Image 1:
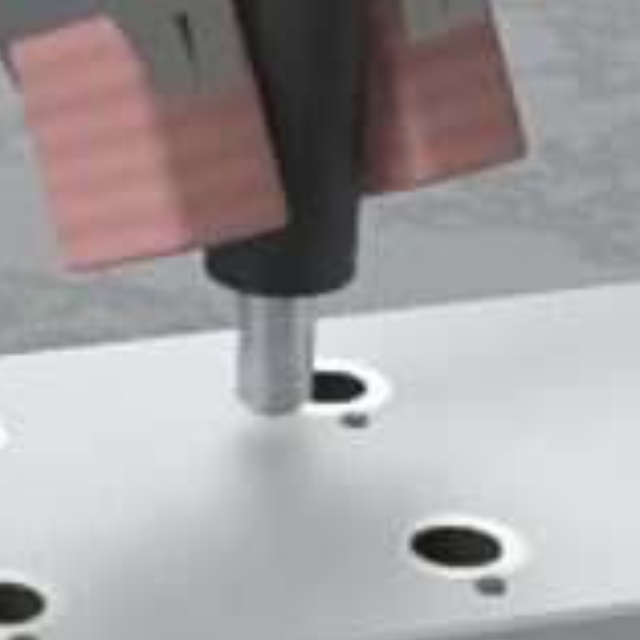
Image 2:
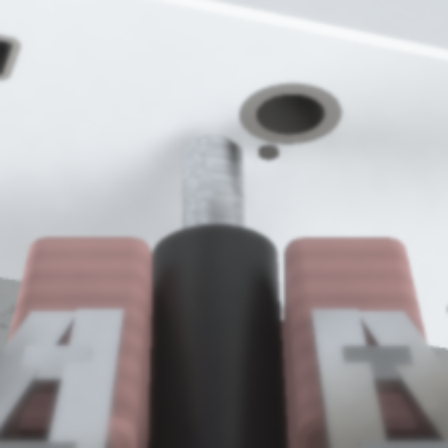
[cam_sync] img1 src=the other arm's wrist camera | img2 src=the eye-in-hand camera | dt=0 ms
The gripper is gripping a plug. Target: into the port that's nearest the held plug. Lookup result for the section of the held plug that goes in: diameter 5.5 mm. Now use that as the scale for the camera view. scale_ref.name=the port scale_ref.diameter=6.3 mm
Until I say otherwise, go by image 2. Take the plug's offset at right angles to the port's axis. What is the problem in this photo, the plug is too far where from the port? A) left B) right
A
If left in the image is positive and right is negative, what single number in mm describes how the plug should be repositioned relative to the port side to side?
-7.1 mm
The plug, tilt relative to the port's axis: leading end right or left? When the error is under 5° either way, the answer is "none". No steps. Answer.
none
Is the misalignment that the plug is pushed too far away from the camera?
Yes
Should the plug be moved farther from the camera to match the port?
No
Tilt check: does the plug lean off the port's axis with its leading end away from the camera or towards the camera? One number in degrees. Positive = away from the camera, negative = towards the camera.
-1
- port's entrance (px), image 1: [325, 387]
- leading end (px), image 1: [273, 405]
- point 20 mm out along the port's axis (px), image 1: [334, 138]
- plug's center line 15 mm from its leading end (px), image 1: [281, 216]
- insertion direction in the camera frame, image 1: [0.06, 0.92, 0.40]
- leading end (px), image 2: [212, 147]
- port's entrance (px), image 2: [290, 114]
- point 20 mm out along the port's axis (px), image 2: [300, 322]
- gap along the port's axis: 1.6 mm
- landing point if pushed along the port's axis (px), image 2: [212, 132]
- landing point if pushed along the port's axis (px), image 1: [272, 424]
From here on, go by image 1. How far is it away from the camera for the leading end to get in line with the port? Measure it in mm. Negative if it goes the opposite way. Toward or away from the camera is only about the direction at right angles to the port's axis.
6.5
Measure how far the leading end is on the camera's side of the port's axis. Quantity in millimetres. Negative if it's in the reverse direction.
6.5
